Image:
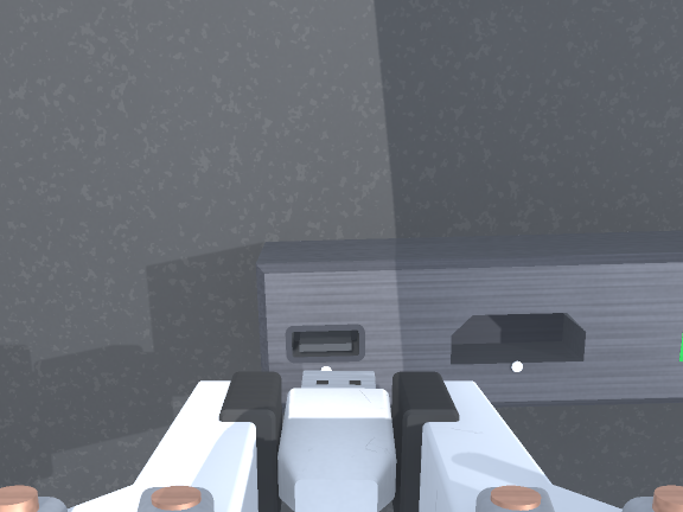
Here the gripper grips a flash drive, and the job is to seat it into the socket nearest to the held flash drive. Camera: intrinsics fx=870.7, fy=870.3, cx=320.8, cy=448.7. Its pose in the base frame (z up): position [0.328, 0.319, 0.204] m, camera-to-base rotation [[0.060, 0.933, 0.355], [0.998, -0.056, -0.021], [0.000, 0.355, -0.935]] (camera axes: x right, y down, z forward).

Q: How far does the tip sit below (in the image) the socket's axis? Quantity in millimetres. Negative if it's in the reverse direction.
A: 3.3

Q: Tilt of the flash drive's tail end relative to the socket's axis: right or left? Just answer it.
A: Left

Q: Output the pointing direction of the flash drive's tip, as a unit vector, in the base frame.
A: [-0.09, 0.03, -1.00]

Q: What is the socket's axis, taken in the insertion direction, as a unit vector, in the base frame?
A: [0.00, 0.00, -1.00]

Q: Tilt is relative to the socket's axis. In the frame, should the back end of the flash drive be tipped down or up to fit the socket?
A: up

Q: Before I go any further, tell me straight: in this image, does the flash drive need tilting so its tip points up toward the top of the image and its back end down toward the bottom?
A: No

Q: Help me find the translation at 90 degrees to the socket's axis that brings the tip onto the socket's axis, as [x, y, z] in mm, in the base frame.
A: [-3.4, -2.0, 0.0]

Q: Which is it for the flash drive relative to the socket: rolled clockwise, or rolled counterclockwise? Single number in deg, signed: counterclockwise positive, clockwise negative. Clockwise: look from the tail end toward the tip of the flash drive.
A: -2
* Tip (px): (338, 382)
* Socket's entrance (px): (325, 343)
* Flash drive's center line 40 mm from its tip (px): (336, 497)
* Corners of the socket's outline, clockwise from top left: (291, 331), (358, 330), (359, 355), (292, 357)
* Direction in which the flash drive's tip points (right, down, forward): [0.03, -0.44, 0.90]
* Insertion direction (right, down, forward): [0.00, -0.36, 0.93]

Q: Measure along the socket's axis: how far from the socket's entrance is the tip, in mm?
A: Unclear when looking along the axis: roughly 5 to 22 mm. A look from the side would settle it.
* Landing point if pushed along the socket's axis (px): (337, 361)
